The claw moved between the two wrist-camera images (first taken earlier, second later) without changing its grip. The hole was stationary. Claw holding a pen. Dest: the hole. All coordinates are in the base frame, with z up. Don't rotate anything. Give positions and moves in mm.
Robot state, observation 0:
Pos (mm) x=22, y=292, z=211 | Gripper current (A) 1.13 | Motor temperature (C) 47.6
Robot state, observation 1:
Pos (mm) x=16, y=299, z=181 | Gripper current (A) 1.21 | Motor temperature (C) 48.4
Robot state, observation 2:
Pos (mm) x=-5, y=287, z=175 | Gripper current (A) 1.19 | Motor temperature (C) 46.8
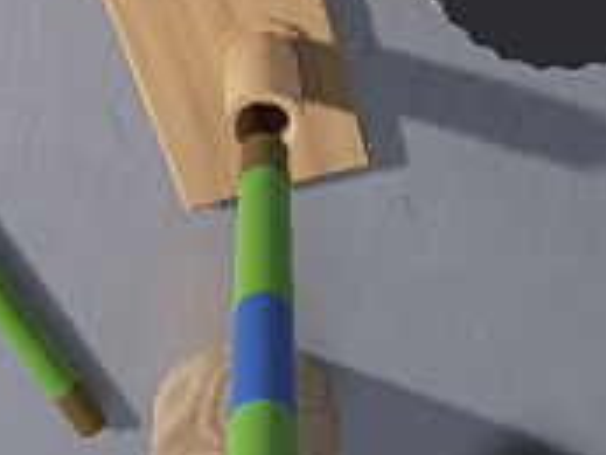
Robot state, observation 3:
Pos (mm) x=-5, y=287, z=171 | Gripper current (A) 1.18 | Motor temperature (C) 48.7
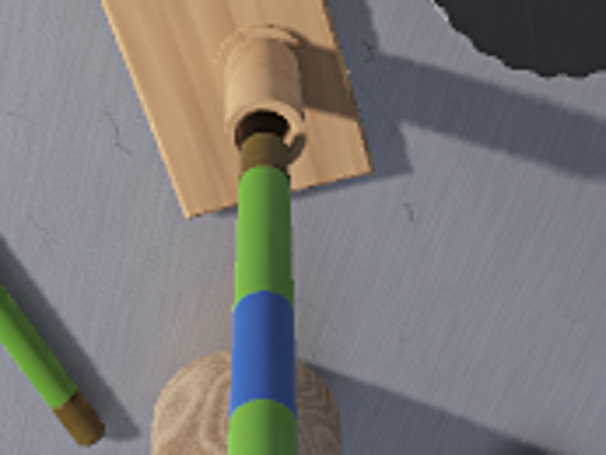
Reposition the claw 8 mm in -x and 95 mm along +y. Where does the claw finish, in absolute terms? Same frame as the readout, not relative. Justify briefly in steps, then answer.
Now at x=-5, y=287, z=171
Move by x=-8, y=95, z=0
x: -5 - 8 = -13
y: 287 + 95 = 382
z: 171 + 0 = 171
So: x=-13, y=382, z=171
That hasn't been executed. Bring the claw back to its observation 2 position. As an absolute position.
x=-5, y=287, z=175
